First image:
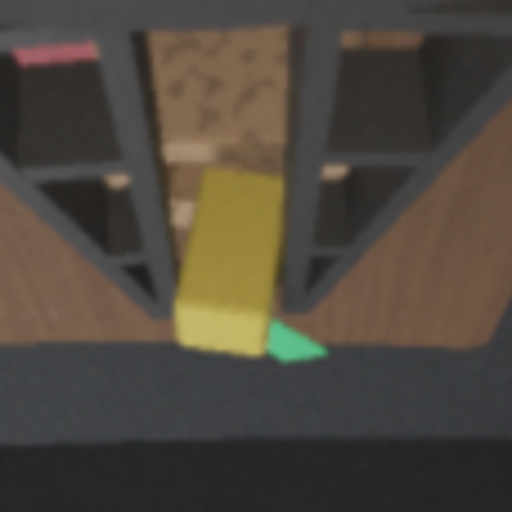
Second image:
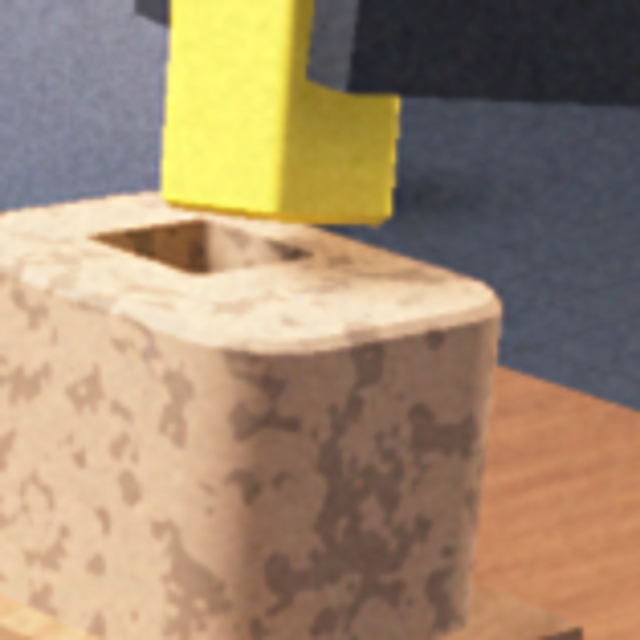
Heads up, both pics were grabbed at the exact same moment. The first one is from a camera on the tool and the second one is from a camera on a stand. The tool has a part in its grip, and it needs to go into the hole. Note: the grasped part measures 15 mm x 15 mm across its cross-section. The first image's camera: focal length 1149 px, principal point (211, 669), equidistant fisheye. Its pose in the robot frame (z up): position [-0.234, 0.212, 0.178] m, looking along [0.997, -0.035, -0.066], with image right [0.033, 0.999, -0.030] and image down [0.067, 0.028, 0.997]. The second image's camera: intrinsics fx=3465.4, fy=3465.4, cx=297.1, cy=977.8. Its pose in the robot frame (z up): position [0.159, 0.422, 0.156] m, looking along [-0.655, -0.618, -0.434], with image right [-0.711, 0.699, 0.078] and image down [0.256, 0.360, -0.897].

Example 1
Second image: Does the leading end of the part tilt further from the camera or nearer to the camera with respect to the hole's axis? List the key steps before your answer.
Leading end at (275, 217)
10 mm back along its center line: (283, 99)
If it were straight, that would be at (283, 101)
The difference has a component of 4.4 px further from the camera
At about 2.41 px/mm, that's 4.4 / 2.41 = 1.8 mm
Its tail end leans asin(1.8 / 10) = 10° that way, so its leading end points nearer to the camera
Answer: Nearer
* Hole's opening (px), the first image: (211, 182)
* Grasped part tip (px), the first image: (246, 194)
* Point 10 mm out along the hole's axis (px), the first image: (209, 232)
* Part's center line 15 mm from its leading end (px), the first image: (233, 266)
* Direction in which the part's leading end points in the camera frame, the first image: [0.16, -0.97, 0.19]
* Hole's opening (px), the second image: (200, 246)
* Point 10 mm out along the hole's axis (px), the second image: (208, 132)
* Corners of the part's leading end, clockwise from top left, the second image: (168, 209), (275, 211), (381, 225), (275, 223)
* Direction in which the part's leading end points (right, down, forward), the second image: [-0.08, 0.96, 0.26]
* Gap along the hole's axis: 3.7 mm
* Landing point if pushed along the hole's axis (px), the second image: (272, 259)
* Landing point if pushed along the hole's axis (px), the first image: (247, 175)

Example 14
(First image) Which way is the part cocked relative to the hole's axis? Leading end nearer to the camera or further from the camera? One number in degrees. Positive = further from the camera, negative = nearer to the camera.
7
